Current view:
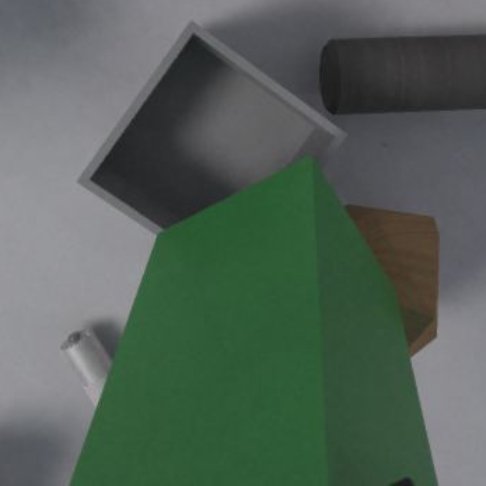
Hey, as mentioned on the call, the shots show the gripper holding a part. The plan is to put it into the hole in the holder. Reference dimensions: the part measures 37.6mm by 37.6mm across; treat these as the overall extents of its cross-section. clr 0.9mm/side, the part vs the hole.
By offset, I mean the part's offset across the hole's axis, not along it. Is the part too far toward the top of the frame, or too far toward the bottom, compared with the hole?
Too far toward the bottom
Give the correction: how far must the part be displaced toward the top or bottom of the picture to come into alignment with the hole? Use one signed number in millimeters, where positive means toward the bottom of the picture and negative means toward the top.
-22 mm
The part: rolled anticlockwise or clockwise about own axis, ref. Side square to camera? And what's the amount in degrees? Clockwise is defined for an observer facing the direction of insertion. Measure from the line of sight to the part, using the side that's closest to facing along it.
32 degrees anticlockwise
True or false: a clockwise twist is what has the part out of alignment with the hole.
True
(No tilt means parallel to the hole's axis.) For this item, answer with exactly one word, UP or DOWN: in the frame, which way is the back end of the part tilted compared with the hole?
DOWN
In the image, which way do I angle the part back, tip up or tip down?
Tip down
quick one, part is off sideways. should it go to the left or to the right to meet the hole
to the left
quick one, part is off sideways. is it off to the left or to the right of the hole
to the right
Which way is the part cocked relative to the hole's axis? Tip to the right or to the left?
Right
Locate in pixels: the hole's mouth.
(214, 157)
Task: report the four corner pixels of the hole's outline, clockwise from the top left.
(193, 32), (335, 136), (234, 276), (89, 179)
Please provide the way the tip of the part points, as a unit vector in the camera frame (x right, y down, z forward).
[0.05, -0.40, 0.91]
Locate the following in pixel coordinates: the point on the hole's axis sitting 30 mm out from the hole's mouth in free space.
(223, 179)
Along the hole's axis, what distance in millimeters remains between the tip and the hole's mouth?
Can't tell exactly from nearly end-on: probably 6 to 23 mm. A side view would settle it.
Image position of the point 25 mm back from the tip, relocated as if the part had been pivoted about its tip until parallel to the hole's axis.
(297, 300)
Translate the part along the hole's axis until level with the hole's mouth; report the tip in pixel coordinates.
(272, 251)
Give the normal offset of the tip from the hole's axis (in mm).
26
